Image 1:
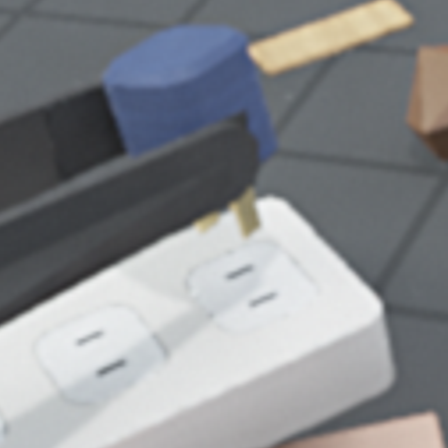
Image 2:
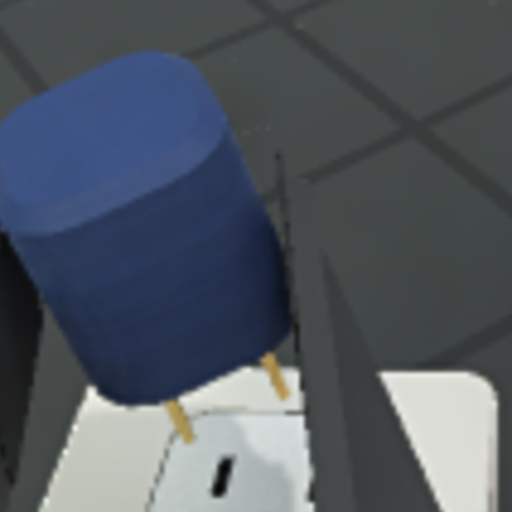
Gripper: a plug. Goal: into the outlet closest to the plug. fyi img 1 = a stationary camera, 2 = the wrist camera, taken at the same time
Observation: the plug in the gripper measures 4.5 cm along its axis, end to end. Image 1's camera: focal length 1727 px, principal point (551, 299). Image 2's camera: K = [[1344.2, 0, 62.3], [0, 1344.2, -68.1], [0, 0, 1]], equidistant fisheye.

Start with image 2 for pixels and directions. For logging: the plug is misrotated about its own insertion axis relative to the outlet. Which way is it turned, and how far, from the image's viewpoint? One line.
counterclockwise 28 degrees
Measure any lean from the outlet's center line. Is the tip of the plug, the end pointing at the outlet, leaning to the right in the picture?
Yes
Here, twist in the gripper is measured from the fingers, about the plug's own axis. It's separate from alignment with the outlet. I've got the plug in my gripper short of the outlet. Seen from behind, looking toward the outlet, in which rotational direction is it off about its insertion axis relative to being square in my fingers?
Counter-clockwise
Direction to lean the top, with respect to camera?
Toward the camera.
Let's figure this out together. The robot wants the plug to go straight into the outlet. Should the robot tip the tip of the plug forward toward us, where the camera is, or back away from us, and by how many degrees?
Back away from us, 4 degrees.
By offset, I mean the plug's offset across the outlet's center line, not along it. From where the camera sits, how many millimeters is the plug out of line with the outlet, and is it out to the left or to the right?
3 mm, to the left
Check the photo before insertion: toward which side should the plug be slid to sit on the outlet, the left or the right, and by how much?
The right, 3 mm
